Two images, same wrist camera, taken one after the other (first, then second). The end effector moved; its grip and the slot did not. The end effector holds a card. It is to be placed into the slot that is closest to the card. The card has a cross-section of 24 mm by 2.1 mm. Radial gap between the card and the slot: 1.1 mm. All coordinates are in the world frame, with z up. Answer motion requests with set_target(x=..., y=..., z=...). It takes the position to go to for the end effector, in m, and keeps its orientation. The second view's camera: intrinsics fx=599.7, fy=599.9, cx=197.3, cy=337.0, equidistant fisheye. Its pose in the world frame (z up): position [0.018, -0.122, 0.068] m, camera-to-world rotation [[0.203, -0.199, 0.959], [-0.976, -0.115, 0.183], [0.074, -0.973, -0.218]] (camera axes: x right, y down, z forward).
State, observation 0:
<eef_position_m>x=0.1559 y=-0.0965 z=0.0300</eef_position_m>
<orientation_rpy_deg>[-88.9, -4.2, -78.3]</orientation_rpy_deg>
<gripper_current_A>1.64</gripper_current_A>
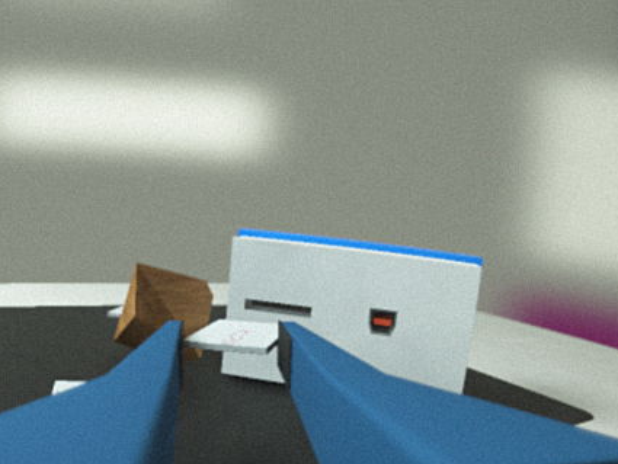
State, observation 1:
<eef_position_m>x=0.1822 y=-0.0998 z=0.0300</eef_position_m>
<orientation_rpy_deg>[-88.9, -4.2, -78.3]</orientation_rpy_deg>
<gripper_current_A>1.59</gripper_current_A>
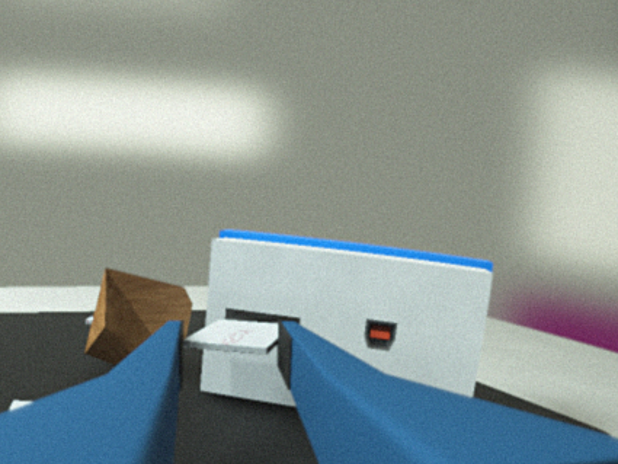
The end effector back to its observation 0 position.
set_target(x=0.1559, y=-0.0965, z=0.0300)
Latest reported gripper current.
1.59 A
